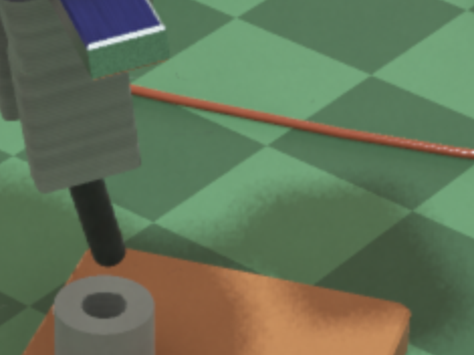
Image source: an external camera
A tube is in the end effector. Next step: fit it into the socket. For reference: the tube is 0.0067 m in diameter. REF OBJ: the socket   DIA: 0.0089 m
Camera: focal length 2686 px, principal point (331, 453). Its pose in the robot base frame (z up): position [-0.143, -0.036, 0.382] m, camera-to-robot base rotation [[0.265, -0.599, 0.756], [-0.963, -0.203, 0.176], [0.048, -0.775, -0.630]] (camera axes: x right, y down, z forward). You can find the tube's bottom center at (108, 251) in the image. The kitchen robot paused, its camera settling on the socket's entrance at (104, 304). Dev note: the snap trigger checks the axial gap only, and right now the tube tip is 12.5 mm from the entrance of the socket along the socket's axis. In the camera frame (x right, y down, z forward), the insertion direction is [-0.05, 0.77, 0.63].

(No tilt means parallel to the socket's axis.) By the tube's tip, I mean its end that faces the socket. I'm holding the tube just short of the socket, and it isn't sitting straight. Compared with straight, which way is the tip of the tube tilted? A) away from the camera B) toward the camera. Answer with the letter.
A

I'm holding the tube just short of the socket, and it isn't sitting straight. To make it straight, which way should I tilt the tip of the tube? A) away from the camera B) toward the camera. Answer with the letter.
B

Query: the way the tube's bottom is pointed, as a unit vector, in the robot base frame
[0.52, 0.04, -0.85]

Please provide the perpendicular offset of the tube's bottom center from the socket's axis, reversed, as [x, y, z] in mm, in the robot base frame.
[-0.6, 0.8, 0.0]

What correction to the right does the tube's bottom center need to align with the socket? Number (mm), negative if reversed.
-1.0

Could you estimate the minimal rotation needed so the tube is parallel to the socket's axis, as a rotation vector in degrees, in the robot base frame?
[-2, 32, 0]

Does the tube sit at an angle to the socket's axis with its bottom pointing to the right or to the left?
Right
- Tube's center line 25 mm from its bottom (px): (90, 196)
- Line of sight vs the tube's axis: 25°
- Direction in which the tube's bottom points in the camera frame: [0.06, 0.34, 0.94]
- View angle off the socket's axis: 54°
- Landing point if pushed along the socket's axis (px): (109, 303)
